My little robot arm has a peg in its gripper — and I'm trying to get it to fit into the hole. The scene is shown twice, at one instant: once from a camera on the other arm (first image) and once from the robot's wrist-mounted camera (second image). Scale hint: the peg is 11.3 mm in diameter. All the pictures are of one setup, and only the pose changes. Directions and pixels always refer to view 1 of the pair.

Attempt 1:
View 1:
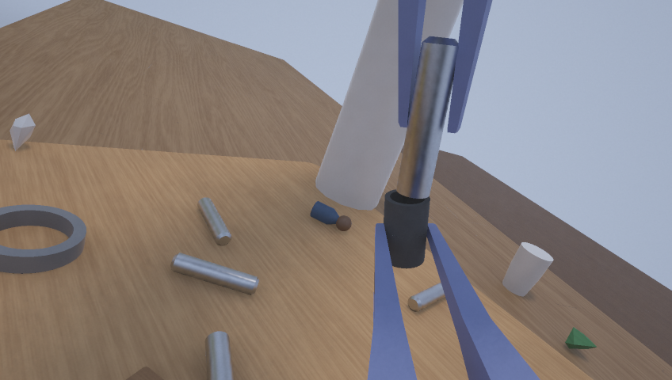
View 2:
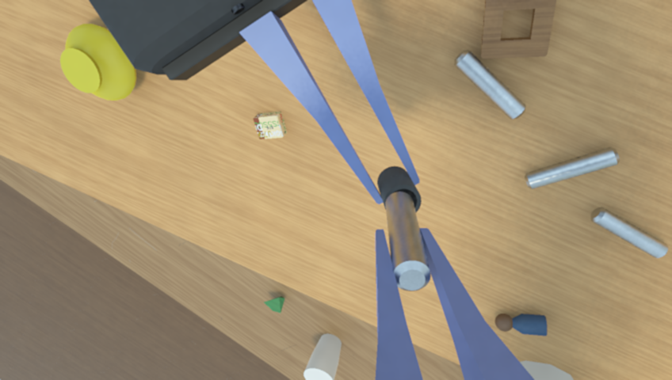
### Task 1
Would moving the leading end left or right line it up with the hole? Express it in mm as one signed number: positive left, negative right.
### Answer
2
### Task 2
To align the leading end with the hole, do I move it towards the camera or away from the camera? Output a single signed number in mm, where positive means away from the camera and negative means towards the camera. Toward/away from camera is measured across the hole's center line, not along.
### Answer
1
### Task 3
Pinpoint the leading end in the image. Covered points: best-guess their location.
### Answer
(411, 196)
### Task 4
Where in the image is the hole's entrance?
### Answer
(407, 197)

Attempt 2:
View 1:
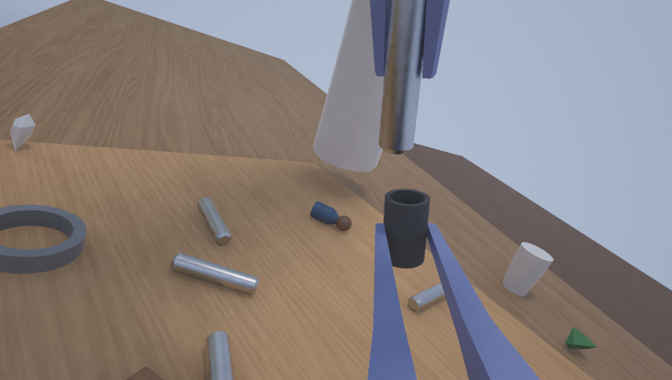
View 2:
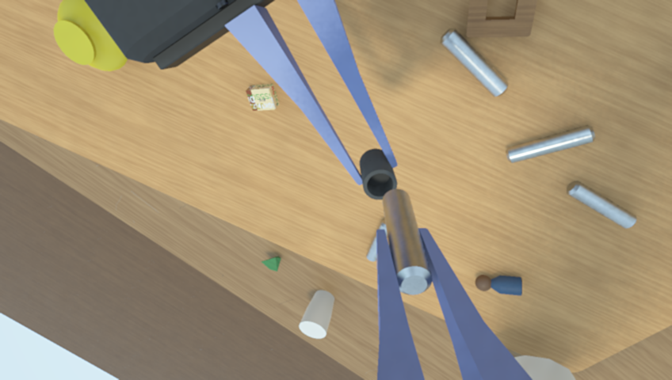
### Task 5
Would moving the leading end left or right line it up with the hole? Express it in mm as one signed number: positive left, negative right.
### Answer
-5
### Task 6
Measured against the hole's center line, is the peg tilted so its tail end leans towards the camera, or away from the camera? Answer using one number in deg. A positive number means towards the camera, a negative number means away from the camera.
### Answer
0.9
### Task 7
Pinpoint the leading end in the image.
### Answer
(395, 150)
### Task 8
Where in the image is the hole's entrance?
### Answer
(407, 197)

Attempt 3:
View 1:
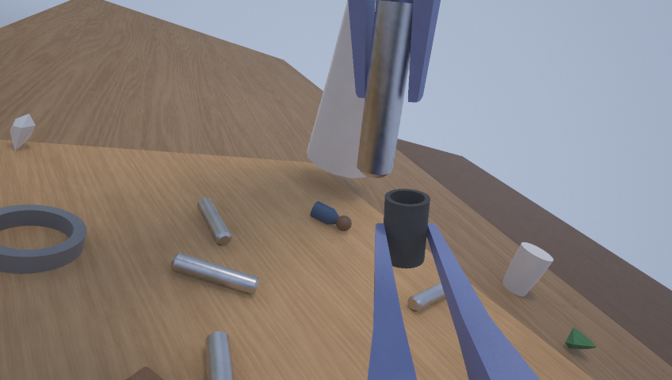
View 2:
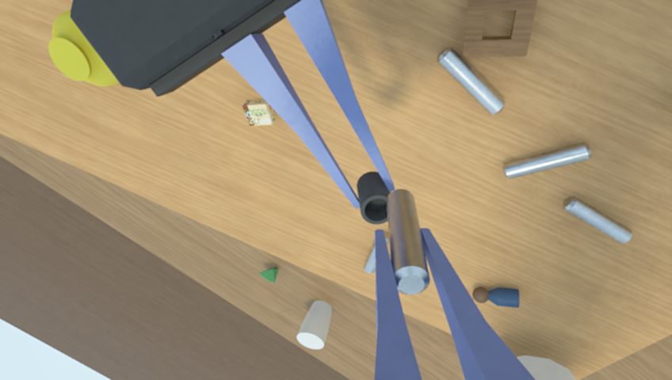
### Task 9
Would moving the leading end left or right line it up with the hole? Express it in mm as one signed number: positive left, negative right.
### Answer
-11
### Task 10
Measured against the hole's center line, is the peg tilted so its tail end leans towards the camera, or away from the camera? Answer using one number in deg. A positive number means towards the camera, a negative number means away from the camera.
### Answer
2.2
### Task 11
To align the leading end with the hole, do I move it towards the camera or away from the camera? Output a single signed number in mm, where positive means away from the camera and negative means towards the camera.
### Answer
9
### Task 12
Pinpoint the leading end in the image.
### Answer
(373, 173)
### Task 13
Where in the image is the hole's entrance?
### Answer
(407, 197)
